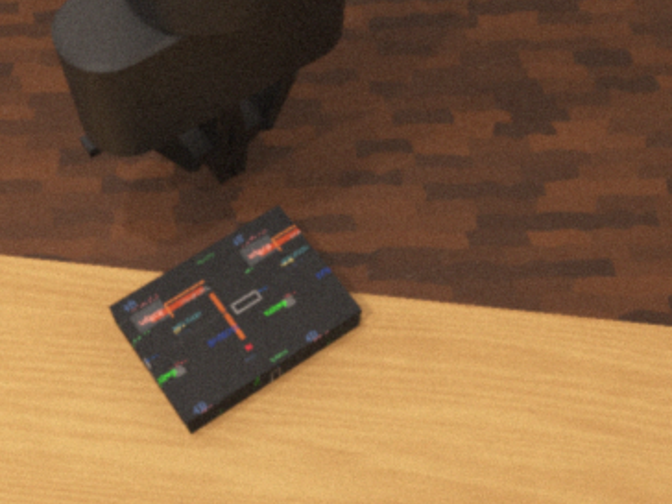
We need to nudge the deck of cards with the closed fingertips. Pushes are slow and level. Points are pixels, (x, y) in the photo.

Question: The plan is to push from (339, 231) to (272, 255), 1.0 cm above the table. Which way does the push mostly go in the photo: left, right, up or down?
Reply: left

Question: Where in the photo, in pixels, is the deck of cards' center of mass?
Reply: (236, 316)

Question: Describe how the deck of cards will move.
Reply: It slides, and turns counterclockwise by about 10° (seen from above).
